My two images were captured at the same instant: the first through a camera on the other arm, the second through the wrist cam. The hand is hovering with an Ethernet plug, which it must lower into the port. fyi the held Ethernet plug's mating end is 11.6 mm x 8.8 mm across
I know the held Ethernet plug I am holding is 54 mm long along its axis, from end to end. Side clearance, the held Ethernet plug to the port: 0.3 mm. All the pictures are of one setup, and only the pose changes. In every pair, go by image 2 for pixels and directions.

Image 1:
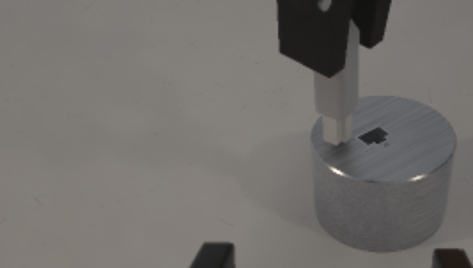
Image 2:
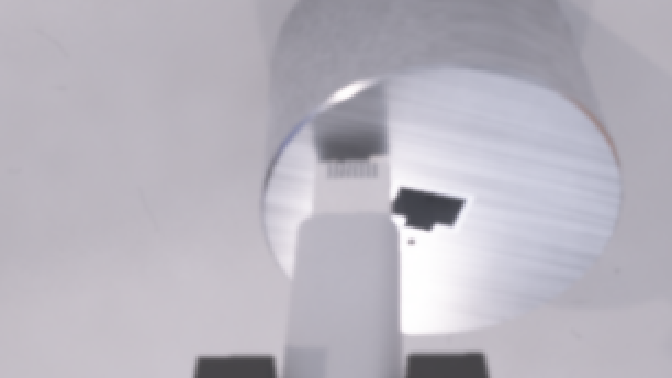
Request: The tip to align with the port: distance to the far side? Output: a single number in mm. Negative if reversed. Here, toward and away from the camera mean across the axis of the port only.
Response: 11.0
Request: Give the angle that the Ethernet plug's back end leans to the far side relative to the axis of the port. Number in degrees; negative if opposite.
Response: 2
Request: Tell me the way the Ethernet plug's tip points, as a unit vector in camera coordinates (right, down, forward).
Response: [0.07, -0.78, 0.63]

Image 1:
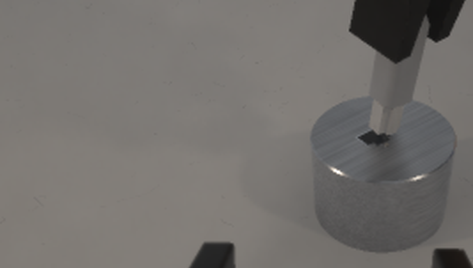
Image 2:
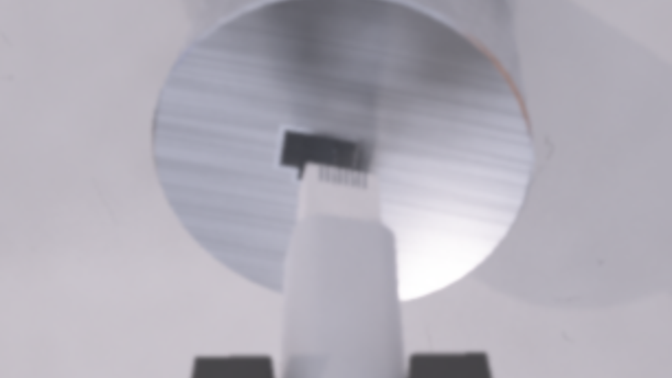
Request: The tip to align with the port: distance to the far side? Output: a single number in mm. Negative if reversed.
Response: -2.4
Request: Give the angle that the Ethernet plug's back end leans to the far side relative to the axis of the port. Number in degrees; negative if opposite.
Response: 5
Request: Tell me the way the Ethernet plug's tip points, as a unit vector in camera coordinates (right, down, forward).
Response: [0.01, -0.75, 0.66]

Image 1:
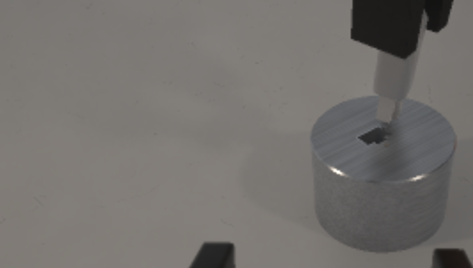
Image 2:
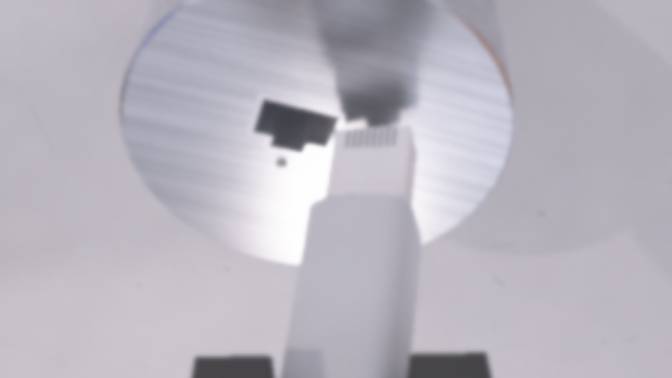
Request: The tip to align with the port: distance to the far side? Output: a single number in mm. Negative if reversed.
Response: 1.2
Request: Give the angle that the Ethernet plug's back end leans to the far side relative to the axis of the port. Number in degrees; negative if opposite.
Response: 10
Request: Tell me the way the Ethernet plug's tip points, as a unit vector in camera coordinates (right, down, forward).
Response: [0.14, -0.88, 0.46]
